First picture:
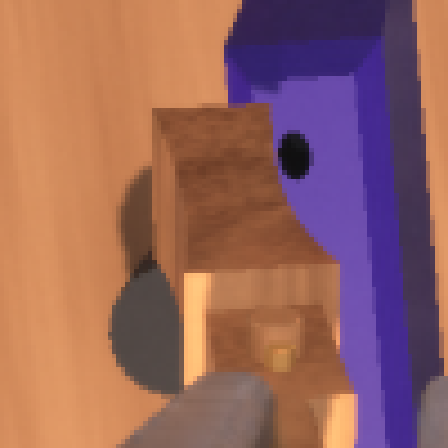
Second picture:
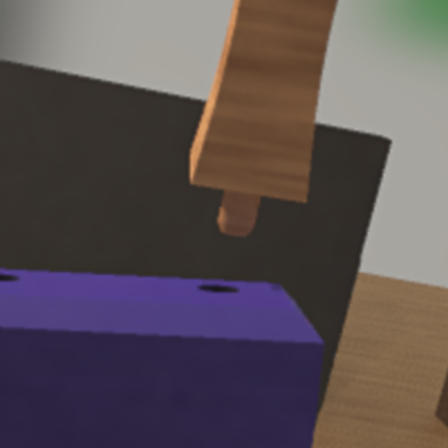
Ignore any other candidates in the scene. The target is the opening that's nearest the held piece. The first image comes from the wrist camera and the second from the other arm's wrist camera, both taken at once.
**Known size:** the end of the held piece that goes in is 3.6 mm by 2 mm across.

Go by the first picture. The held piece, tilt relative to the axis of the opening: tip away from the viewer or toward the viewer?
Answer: away

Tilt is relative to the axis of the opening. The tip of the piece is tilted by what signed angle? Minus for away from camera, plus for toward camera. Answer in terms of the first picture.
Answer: -9°

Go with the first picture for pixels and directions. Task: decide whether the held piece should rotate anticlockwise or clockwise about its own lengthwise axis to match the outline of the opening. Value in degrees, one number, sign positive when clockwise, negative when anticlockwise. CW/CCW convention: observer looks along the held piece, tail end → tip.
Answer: -5
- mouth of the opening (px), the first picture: [294, 155]
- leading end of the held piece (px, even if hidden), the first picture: [206, 155]
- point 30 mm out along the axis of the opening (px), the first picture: [247, 337]
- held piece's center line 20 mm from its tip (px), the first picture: [229, 242]
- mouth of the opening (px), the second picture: [218, 288]
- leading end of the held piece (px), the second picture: [234, 232]
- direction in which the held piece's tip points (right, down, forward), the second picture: [-0.13, 0.90, 0.42]
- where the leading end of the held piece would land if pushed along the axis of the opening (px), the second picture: [230, 272]
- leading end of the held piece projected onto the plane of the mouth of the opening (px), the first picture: [213, 135]
